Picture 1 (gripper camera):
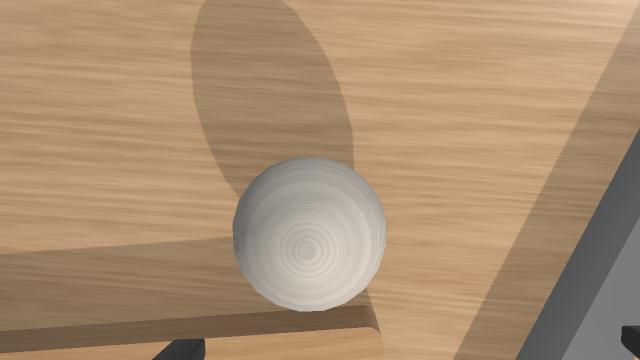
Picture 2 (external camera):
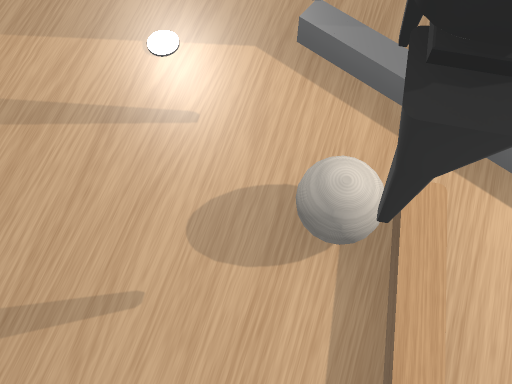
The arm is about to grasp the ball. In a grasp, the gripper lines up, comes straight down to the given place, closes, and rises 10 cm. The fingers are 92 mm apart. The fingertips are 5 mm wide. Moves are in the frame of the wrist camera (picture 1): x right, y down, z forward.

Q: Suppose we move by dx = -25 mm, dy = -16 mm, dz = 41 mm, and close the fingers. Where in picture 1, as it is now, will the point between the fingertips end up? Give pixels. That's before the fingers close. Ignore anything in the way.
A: [306, 245]

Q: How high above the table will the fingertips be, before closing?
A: 26 mm

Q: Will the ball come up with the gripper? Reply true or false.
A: true

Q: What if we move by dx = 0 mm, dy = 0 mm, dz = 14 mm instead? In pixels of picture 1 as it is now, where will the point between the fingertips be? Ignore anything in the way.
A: [402, 322]

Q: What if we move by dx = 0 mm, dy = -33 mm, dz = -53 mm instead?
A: [495, 204]

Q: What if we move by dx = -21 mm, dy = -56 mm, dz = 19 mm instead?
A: [316, 99]

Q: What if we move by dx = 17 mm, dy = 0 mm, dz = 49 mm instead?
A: [437, 291]

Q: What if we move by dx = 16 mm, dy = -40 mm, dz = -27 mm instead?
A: [540, 154]

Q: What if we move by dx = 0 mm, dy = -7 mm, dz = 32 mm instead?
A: [391, 280]
